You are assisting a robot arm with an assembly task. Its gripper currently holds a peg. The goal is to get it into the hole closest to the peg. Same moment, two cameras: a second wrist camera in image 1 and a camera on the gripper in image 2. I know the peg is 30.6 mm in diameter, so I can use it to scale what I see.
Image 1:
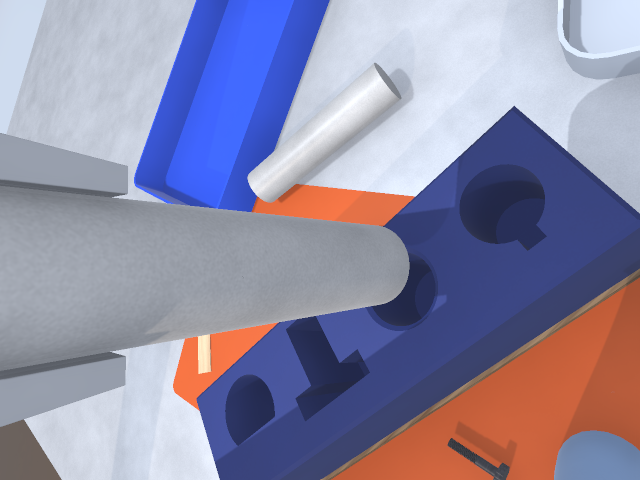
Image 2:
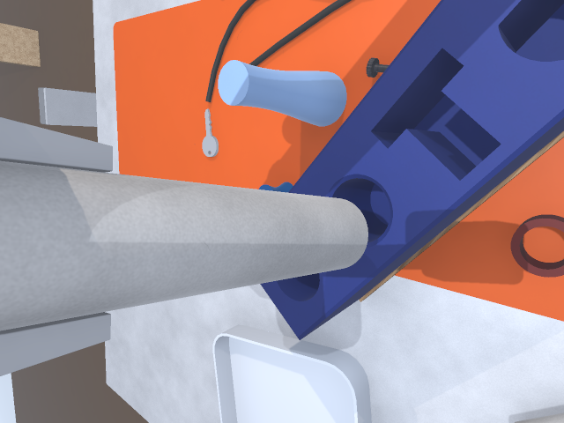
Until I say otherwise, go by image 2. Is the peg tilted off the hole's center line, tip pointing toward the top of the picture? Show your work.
Tip at [335, 233]
50 mm back along its center line: [257, 236]
If it were straight, that would be at [259, 260]
The difference has a component of 23.9 px toward the top of the picture
At about 3.04 px/mm, that's 23.9 / 3.04 = 7.9 mm
Its rear end leans asin(7.9 / 50) = 9° that way, so its tip points toward the bottom of the picture
Answer: no

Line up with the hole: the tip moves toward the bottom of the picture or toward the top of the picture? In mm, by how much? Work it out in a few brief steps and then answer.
Tip at [335, 233], hole at [356, 211]
Gap along the axis ≈ 21.0 mm
Pushed straight in, it lands at [357, 225]
Its miss has a component of 13.6 px toward the bottom of the picture
Scale that way ≈ 2.11 px/mm
Offset = 13.6 / 2.11 = 6.4 mm
Answer: 6.4 mm up
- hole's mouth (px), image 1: [398, 288]
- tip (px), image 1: [373, 265]
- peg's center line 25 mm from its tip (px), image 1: [334, 266]
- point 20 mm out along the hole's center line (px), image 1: [373, 282]
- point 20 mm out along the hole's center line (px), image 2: [335, 217]
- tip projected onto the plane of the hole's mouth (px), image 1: [399, 272]

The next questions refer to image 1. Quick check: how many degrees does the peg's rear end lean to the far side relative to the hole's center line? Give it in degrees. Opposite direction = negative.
-2
